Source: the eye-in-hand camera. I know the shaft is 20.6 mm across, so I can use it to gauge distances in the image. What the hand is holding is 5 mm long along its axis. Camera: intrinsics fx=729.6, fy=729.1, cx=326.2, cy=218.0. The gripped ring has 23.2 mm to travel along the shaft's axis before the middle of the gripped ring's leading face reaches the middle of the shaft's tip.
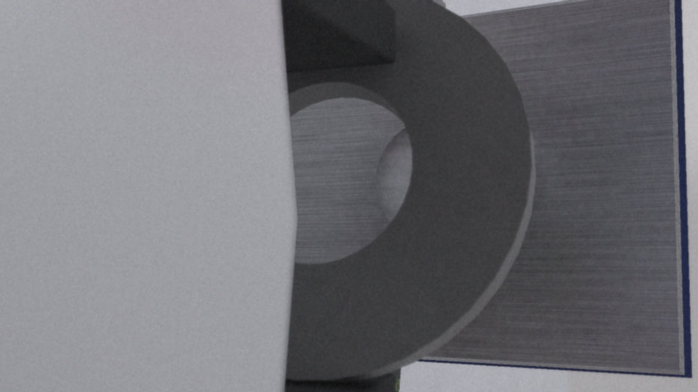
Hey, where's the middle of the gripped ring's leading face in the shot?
(332, 182)
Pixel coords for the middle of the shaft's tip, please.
(433, 180)
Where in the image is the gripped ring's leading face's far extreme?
(174, 151)
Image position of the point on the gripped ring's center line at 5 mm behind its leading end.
(319, 170)
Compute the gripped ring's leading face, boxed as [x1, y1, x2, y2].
[162, 6, 534, 383]
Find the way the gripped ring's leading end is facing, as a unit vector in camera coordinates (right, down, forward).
[0.35, 0.27, 0.89]
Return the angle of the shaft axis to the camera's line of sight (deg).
17°
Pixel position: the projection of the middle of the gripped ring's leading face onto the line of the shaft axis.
(384, 168)
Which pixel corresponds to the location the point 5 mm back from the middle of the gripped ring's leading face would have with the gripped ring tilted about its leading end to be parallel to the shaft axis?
(316, 179)
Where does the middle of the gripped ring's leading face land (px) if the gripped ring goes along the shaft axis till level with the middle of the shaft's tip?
(389, 190)
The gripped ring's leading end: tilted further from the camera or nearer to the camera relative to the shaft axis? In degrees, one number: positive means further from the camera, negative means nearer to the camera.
0
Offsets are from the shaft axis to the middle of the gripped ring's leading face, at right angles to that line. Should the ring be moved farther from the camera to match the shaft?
No
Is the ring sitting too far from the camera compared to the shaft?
Yes
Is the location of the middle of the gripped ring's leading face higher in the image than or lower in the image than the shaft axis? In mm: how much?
lower, 3.1 mm
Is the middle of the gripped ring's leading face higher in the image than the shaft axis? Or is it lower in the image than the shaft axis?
lower
